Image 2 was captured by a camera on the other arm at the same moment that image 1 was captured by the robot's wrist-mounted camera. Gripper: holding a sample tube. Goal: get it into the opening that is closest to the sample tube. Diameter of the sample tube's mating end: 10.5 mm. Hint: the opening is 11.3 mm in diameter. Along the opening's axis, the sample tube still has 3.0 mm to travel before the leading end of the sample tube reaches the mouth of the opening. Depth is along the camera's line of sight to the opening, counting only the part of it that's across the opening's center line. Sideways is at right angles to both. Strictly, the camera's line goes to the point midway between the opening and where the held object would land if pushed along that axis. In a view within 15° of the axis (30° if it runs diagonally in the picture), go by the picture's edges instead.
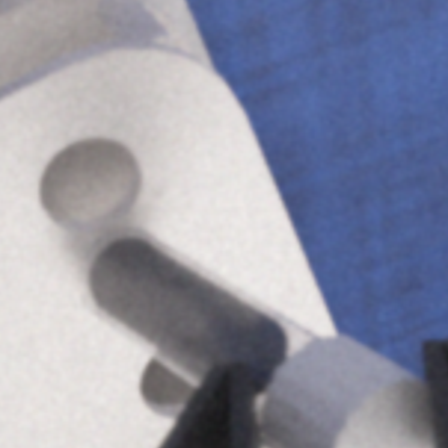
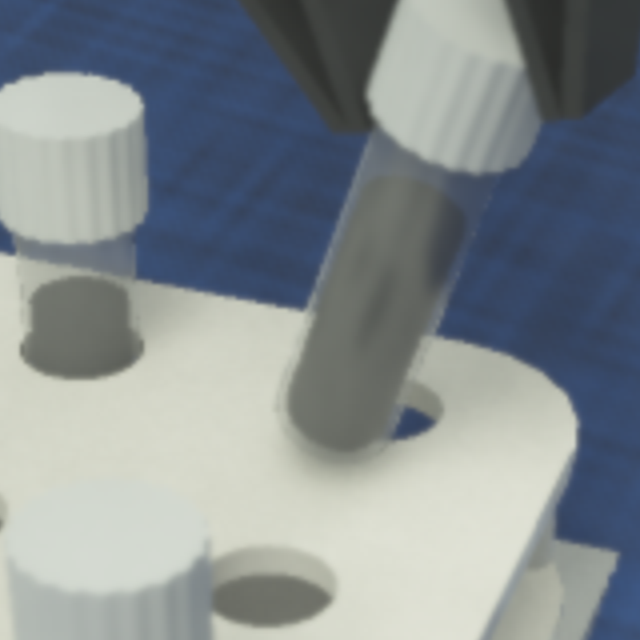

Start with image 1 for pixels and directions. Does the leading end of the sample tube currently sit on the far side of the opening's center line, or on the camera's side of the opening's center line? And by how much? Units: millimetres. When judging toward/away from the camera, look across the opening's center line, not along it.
Far side, 8.9 mm
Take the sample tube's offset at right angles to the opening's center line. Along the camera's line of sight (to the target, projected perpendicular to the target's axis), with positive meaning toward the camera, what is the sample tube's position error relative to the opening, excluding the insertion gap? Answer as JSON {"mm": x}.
{"mm": -8.9}
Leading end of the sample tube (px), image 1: (115, 269)
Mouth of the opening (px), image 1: (90, 185)
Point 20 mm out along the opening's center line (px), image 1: (144, 278)
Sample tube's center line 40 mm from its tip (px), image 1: (367, 434)
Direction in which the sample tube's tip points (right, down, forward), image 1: [-0.58, -0.32, 0.75]
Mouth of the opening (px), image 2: (380, 407)
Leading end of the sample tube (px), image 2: (330, 425)
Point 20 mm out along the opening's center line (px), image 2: (385, 205)
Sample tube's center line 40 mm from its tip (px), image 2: (480, 40)
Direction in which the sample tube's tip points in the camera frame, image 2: [-0.34, 0.64, 0.69]
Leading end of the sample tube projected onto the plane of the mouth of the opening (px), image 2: (329, 455)
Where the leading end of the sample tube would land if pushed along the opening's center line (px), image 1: (107, 256)
